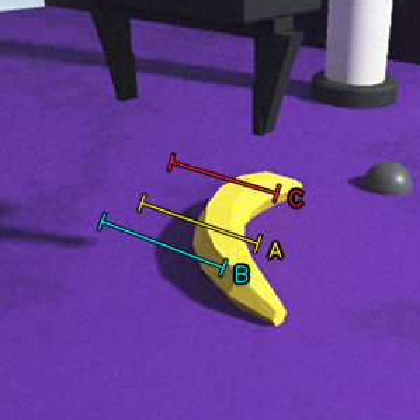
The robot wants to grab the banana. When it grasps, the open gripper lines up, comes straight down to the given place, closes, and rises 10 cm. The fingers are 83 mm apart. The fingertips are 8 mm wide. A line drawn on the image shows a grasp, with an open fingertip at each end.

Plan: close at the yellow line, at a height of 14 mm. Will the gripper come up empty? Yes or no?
Yes
